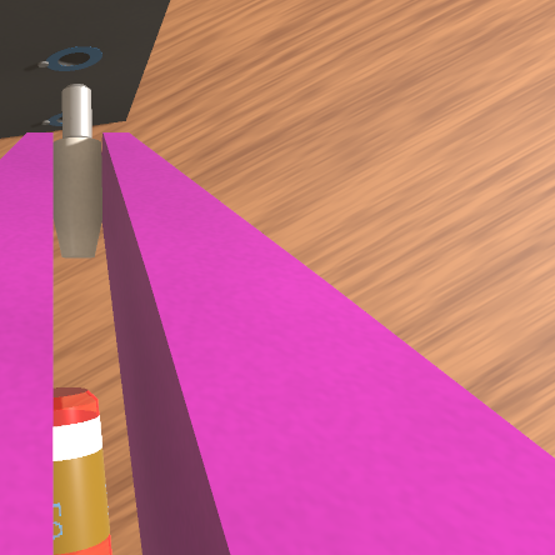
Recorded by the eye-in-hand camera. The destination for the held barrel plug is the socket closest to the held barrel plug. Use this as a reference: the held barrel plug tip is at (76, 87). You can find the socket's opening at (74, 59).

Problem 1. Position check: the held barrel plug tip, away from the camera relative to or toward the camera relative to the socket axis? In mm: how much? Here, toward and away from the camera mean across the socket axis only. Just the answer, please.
1 mm away
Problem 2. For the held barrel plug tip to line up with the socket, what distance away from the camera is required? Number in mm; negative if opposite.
-1
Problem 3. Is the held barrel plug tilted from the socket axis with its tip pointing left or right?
Right
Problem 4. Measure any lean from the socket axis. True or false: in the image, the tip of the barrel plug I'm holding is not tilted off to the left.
True
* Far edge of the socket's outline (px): (74, 65)
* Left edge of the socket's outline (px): (57, 62)
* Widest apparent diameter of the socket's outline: 33 px
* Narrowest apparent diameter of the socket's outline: 13 px
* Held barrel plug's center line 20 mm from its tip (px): (77, 191)
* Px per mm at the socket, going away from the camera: 2.0
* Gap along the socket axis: 5 mm
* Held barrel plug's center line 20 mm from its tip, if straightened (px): (93, 190)
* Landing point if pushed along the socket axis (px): (72, 60)
